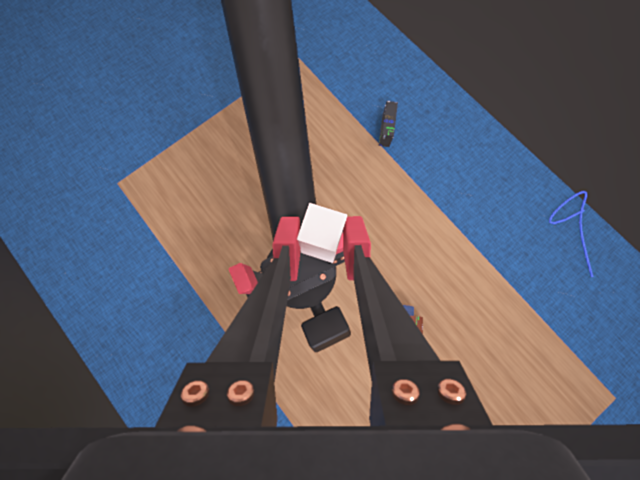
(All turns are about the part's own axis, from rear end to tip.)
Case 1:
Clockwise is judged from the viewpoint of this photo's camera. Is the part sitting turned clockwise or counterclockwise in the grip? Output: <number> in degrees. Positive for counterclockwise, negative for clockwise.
-19
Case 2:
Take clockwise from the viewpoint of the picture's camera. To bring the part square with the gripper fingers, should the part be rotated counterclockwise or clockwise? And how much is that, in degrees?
Counterclockwise, 19 degrees
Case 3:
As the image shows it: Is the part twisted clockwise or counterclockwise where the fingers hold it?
Clockwise
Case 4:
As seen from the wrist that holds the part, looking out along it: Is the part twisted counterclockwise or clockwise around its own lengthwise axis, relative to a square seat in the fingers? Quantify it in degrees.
Clockwise, 19 degrees
